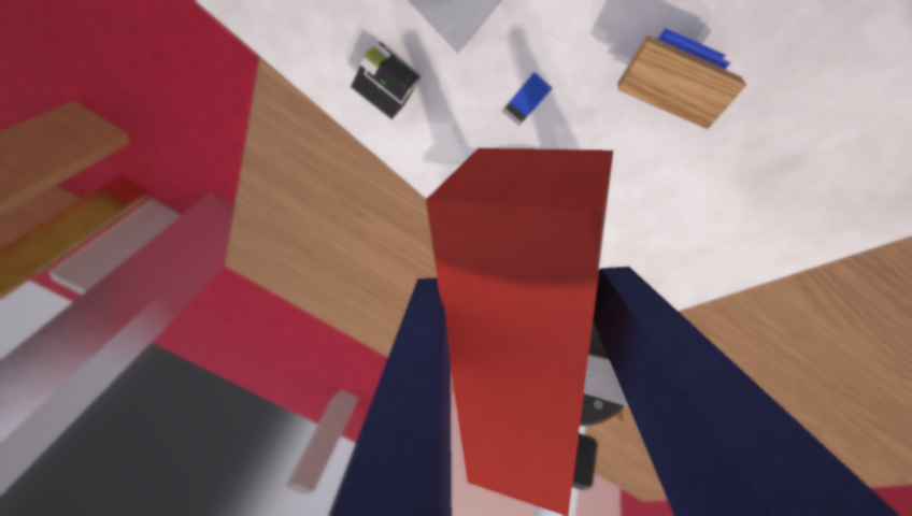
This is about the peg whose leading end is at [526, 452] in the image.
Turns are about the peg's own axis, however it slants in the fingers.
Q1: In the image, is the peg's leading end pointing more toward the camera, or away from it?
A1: away
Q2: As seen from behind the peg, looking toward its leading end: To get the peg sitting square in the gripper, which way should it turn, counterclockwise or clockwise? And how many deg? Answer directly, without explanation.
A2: counterclockwise, 22°
